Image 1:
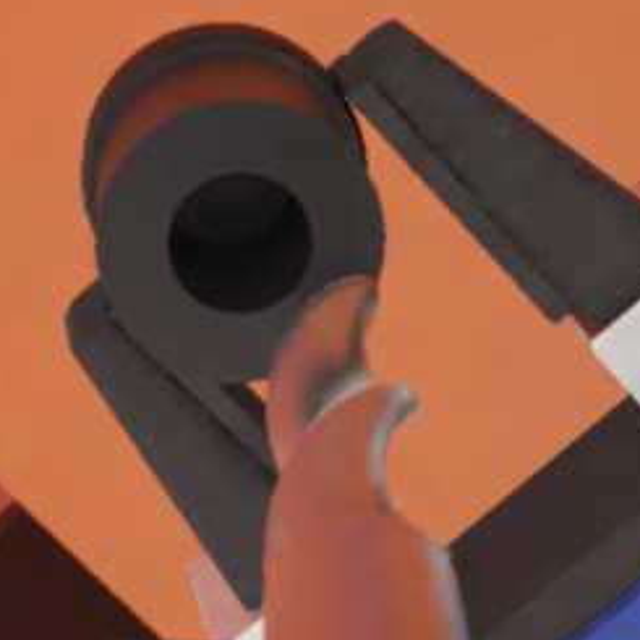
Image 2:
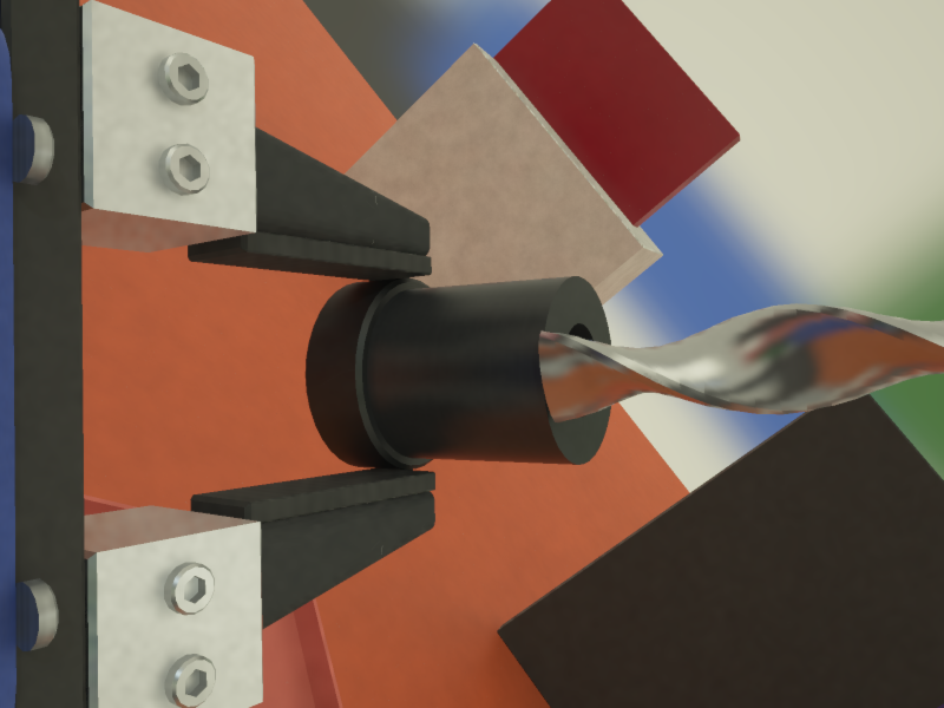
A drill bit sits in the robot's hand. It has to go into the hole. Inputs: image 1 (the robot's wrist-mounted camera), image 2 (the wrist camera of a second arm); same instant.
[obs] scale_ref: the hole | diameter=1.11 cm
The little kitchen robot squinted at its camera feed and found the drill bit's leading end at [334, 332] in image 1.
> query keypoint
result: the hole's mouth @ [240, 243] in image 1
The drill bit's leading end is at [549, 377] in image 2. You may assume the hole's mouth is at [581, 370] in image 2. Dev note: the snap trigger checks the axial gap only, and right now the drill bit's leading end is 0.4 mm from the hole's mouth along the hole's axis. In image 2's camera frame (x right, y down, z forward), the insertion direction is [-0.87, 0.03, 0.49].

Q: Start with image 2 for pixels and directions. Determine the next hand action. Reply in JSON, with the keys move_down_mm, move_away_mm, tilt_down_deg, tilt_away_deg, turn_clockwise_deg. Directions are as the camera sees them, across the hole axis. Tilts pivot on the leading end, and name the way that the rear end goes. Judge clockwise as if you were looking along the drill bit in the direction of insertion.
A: {"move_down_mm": -0.8, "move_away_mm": 10.0, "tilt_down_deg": 3, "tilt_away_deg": -3, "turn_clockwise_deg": 0}
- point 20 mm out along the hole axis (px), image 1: [257, 316]
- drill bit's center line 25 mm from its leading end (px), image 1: [345, 443]
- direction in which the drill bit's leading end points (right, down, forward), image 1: [0.08, -0.29, 0.96]
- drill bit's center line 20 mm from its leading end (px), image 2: [743, 362]
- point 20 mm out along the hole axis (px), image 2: [757, 366]
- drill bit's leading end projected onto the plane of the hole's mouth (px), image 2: [546, 377]
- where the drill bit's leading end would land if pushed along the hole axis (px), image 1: [334, 330]
